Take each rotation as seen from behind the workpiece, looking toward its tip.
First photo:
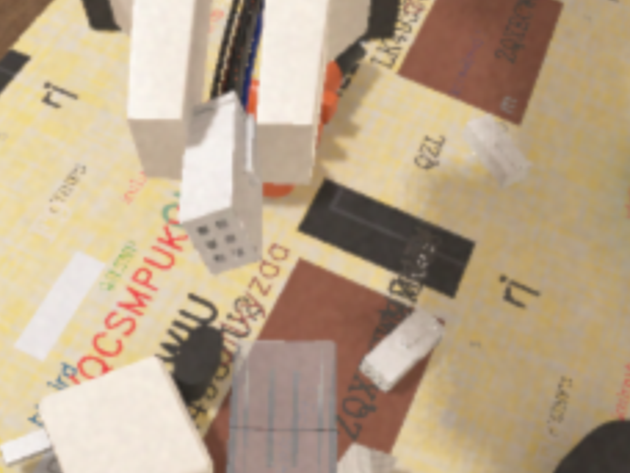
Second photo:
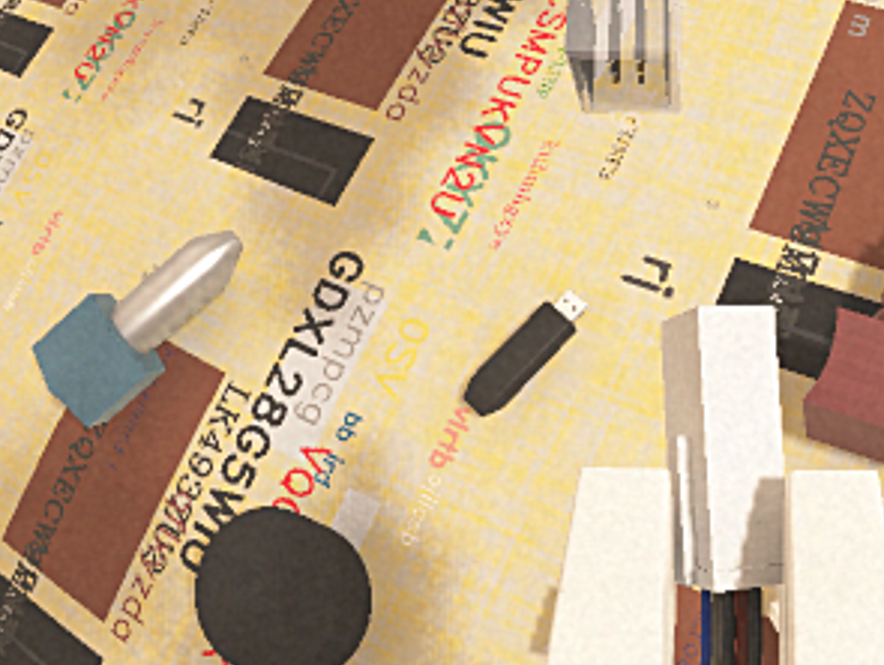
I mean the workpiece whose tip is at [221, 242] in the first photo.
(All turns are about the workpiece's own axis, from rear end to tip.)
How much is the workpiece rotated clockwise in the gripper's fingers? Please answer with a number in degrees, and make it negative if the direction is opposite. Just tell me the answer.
+23

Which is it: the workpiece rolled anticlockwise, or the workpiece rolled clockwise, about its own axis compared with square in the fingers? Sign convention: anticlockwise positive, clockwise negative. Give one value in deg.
-23
